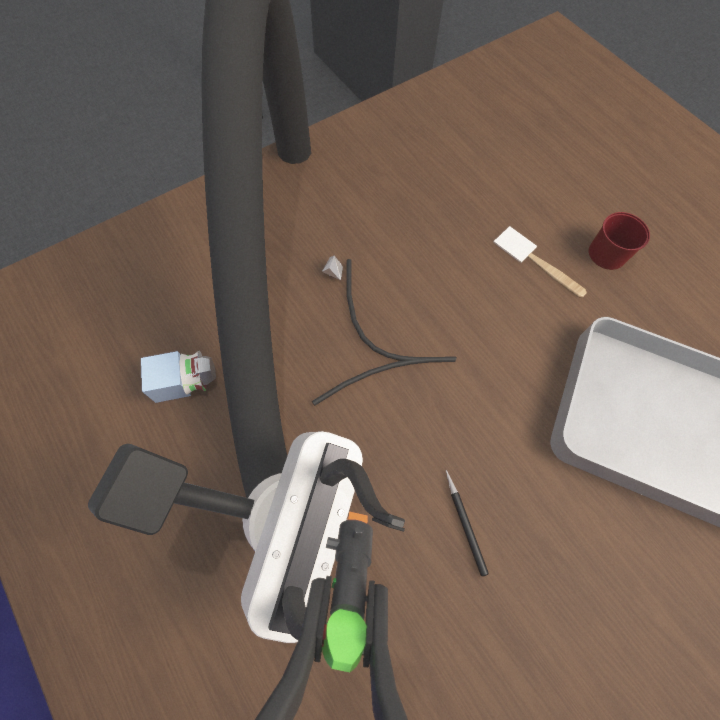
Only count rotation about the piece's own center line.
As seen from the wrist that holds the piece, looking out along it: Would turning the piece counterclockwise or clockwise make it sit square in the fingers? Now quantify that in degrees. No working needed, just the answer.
counterclockwise, 8°

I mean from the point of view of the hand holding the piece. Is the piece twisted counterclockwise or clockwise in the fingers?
clockwise
